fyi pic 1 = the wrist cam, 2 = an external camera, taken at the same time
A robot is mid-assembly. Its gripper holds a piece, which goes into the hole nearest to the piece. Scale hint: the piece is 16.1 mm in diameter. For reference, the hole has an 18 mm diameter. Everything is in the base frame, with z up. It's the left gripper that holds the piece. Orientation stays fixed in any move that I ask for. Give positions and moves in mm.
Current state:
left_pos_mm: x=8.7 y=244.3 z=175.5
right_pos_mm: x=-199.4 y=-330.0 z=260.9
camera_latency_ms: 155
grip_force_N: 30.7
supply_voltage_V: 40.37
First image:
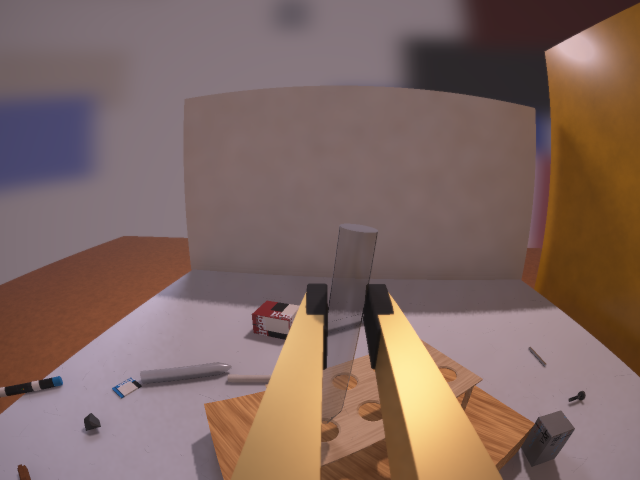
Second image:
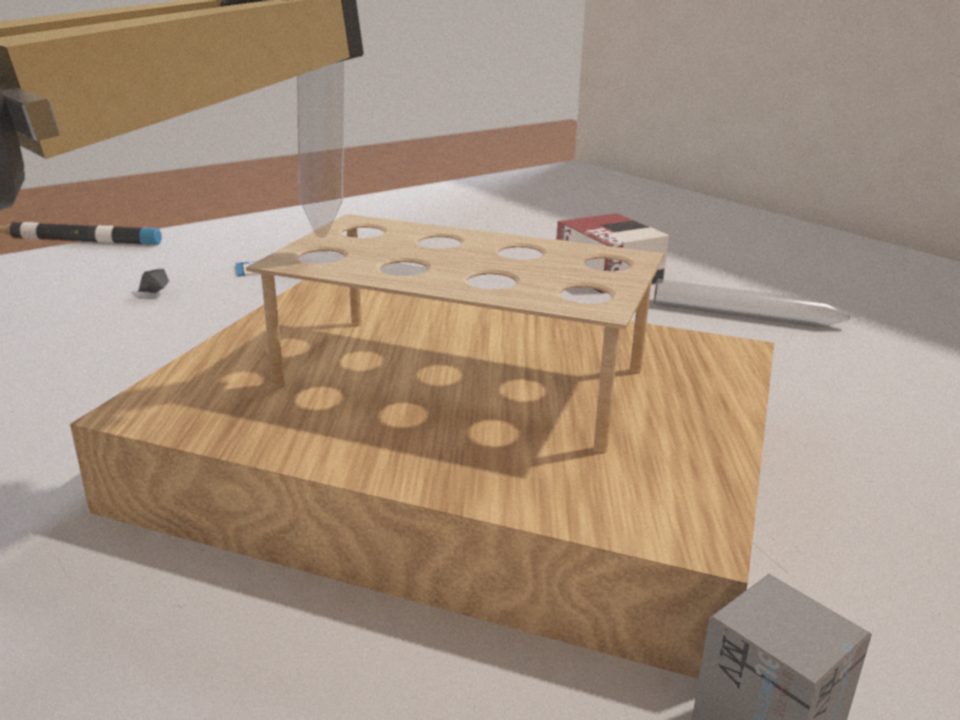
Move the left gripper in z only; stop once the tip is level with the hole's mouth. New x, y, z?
x=8.7 y=244.3 z=167.7

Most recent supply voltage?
40.37 V
